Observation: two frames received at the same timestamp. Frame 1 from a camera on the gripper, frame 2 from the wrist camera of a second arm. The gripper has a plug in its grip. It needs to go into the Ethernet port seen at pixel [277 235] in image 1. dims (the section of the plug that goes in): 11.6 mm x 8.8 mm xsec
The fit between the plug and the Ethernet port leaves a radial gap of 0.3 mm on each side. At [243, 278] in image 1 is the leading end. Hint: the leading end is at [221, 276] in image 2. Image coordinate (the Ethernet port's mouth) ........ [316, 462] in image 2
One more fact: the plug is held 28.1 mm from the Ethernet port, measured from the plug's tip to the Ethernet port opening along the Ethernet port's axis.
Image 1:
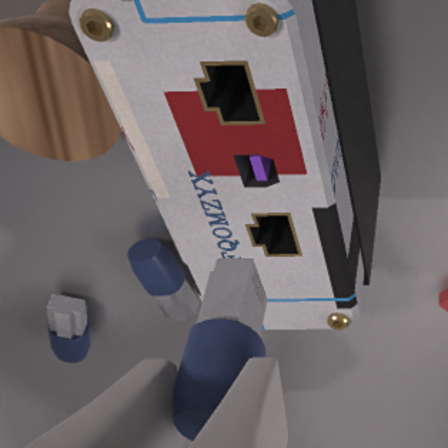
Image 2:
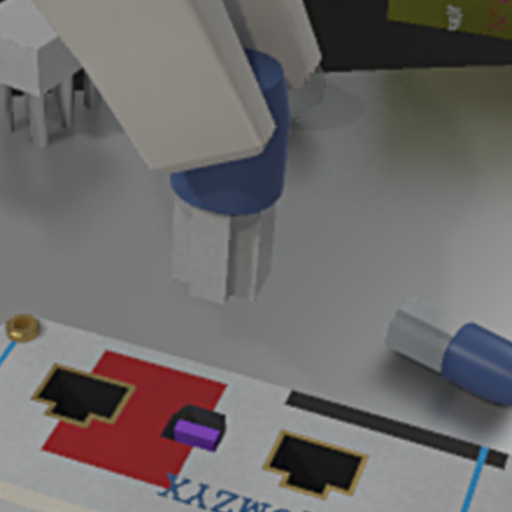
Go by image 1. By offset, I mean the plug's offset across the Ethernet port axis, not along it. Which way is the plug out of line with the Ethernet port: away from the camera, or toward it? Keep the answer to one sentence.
It is out of line toward the camera.

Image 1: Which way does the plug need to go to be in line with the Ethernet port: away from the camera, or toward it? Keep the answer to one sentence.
It needs to go away from the camera.

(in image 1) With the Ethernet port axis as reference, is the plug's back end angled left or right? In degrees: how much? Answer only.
0 degrees
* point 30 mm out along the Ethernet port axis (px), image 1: [255, 339]
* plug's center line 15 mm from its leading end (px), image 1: [228, 342]
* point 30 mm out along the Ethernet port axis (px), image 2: [336, 305]
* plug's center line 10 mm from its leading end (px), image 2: [225, 217]
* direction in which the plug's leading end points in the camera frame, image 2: [-0.03, 0.66, 0.75]
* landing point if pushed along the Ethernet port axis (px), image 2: [214, 423]
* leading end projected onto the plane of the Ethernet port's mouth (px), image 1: [267, 179]
